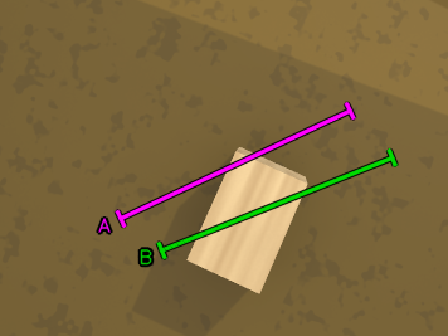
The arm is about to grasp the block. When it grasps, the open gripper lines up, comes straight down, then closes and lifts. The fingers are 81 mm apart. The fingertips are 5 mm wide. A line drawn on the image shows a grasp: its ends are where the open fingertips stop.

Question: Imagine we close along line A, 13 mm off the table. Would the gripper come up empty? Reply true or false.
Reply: true
